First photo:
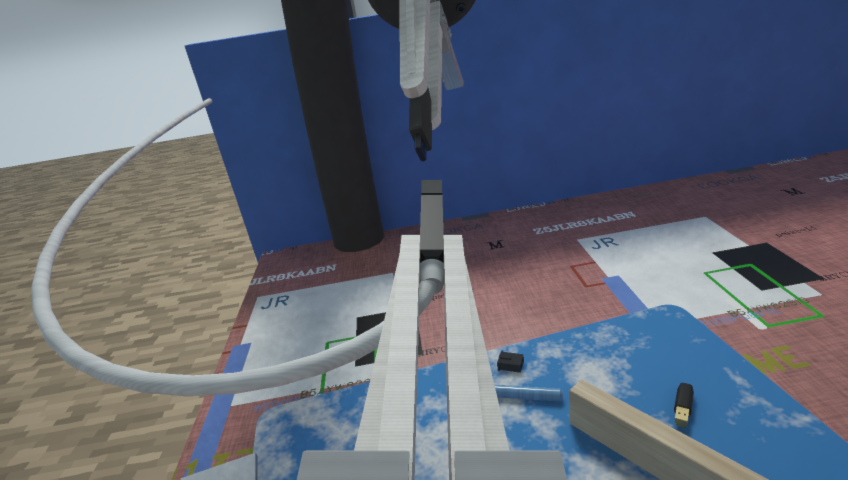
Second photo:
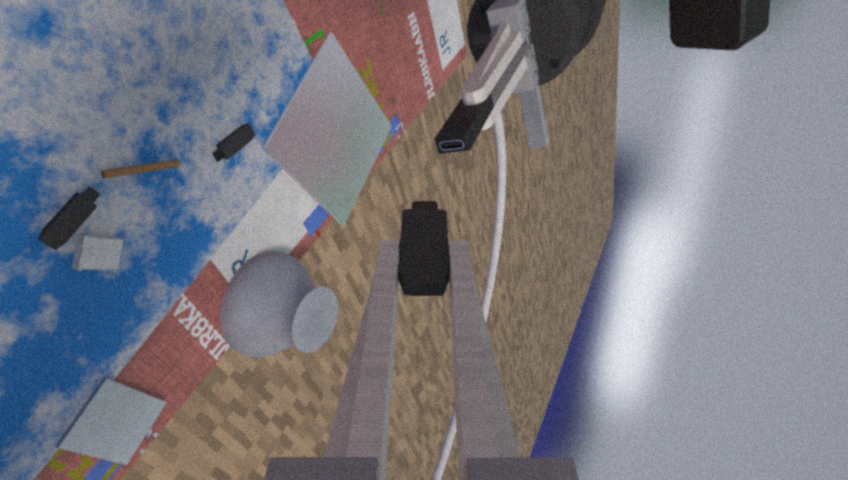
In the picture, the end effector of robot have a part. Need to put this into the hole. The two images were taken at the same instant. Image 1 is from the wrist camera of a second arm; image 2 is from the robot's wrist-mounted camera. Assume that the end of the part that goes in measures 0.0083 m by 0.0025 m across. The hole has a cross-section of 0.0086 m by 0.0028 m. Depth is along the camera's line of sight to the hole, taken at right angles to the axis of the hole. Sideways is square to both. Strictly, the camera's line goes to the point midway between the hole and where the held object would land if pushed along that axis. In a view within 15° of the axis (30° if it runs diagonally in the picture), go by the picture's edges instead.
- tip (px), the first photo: [420, 154]
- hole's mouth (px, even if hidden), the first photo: [431, 196]
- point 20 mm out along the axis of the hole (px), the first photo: [431, 166]
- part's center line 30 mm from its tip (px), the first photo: [420, 99]
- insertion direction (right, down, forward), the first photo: [0.00, 0.58, -0.81]
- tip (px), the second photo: [424, 203]
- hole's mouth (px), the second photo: [451, 145]
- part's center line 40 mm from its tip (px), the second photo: [423, 288]
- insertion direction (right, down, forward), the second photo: [0.33, -0.61, 0.72]
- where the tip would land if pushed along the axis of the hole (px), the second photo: [453, 155]
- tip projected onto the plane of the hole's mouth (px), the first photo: [418, 197]
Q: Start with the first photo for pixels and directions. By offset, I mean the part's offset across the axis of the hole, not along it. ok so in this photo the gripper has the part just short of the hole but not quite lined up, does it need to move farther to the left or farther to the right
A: farther to the right
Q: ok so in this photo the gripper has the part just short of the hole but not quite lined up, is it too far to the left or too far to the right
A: too far to the left
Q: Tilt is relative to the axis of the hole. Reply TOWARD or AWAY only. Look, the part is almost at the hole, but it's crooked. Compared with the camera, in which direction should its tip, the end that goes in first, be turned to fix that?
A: TOWARD
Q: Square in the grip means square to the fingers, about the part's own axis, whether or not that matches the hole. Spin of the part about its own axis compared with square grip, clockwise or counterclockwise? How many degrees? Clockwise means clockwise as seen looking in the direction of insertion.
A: 0 degrees
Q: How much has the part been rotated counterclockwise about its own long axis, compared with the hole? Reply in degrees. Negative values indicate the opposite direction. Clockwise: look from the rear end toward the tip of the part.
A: -18
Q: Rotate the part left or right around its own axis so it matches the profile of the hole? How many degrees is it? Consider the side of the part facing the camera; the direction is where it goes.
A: right, 18 degrees
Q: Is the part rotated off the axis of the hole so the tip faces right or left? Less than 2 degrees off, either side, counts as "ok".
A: ok
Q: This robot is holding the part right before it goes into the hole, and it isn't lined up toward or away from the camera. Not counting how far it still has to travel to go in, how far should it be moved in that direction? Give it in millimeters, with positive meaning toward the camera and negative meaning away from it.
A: +0.7 mm
